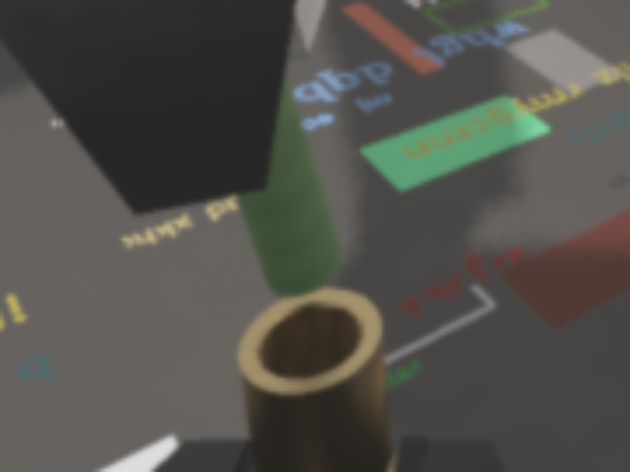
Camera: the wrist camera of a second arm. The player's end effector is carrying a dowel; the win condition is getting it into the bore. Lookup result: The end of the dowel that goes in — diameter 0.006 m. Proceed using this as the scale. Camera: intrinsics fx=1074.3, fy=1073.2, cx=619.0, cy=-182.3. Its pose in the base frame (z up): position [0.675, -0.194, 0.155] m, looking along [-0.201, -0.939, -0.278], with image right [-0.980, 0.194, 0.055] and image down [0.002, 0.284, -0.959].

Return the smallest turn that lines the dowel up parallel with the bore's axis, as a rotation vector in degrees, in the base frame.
[4, -9, 0]
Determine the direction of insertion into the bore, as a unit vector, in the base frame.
[-0.07, 0.00, -1.00]
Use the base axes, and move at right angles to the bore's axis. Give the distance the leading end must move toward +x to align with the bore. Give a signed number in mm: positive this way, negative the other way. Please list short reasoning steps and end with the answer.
Move to the right ≈ -0.2 mm, along [-0.99, -0.15, 0.07]
Move further from the camera ≈ 0.4 mm, along [0.15, -0.99, -0.01]
x: -0.2 × -0.99 + 0.4 × 0.15 = 0.3 mm
So: 0.3
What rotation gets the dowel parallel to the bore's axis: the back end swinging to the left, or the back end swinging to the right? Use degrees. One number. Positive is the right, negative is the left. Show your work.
Leading end at [305, 267]
10 mm back along its center line: [271, 166]
If it were straight, that would be at [293, 158]
The difference has a component of 22.4 px to the left
At about 14.07 px/mm, that's 22.4 / 14.07 = 1.6 mm
Its back end leans asin(1.6 / 10) = 9° that way, so its leading end points to the right
So: 9
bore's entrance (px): [311, 338]
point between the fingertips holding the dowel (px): [209, 69]
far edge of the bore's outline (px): [307, 304]
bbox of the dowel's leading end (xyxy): [266, 238, 343, 298]
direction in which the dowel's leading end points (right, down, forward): [0.14, 0.91, 0.38]
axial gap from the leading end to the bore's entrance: 7.2 mm
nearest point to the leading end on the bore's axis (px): [302, 264]
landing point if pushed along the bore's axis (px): [313, 341]
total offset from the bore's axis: 0.5 mm
